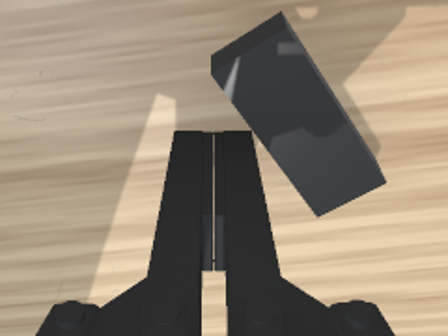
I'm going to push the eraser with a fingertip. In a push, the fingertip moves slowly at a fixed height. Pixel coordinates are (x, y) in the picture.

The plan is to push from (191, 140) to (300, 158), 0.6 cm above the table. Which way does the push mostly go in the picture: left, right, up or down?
right

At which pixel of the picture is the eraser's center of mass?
(300, 120)

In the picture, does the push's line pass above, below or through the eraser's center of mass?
Below it

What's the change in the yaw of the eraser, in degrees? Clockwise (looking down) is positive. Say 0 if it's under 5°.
-11
